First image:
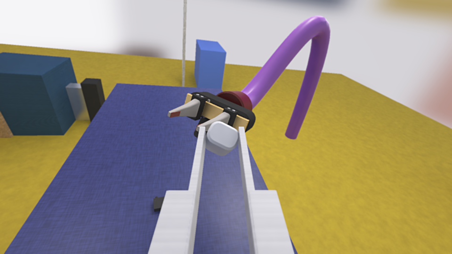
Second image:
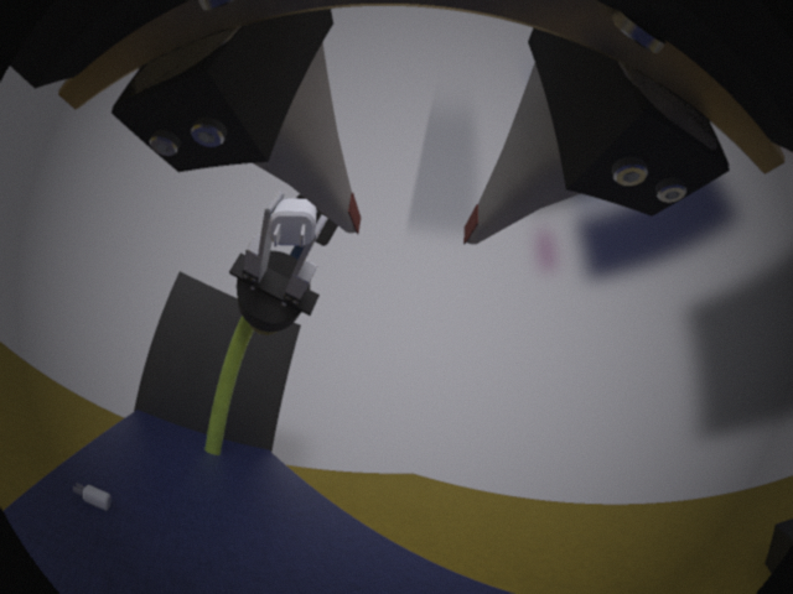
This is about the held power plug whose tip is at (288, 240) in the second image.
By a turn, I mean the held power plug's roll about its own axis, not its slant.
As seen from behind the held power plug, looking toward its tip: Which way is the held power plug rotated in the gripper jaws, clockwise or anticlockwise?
Clockwise
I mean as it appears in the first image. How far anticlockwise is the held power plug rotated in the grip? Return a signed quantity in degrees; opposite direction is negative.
-25
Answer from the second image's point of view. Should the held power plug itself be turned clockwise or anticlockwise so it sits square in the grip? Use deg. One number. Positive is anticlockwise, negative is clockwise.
-25
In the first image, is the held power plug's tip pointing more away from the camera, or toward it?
Away
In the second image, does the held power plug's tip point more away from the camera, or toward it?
Toward
